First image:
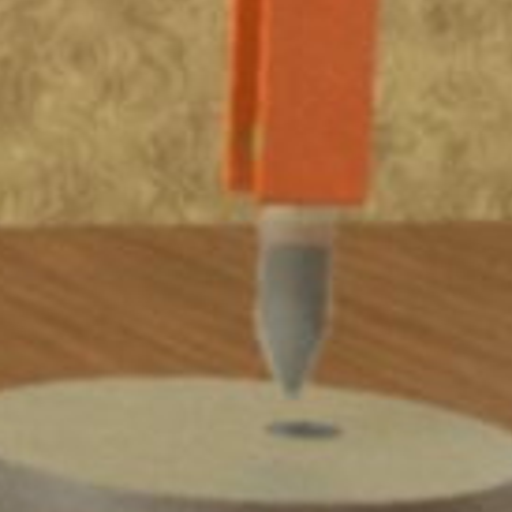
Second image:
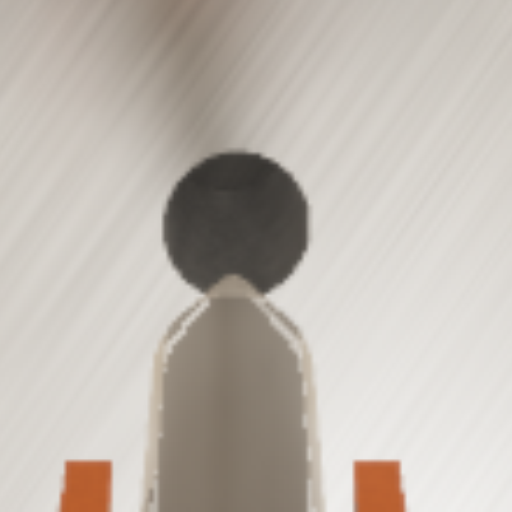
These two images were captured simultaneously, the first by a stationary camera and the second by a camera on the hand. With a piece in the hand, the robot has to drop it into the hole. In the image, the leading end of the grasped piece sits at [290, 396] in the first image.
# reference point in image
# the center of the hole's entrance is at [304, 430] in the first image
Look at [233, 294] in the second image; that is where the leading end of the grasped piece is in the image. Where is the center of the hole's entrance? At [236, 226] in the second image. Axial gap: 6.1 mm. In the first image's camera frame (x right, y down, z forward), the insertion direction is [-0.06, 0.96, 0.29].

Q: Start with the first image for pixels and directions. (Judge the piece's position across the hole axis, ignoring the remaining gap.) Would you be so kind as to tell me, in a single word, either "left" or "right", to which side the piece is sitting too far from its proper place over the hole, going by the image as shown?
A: left
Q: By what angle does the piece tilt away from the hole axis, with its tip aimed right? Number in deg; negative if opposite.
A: 1
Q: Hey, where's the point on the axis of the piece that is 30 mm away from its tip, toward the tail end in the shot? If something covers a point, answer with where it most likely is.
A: [298, 227]
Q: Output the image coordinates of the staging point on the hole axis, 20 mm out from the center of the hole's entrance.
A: [312, 320]
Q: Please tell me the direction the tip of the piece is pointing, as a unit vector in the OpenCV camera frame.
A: [-0.04, 0.97, 0.25]
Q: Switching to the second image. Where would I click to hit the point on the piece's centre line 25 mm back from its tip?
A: [233, 484]
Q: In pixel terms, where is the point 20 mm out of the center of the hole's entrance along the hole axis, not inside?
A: [248, 351]
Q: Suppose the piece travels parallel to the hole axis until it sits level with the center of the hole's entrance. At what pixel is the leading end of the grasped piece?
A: [230, 257]
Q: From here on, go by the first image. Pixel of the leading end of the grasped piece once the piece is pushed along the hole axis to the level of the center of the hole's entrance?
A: [287, 429]
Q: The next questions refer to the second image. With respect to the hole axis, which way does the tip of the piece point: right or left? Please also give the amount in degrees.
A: Right, 3°
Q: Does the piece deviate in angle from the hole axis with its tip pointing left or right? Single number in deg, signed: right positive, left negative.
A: 3
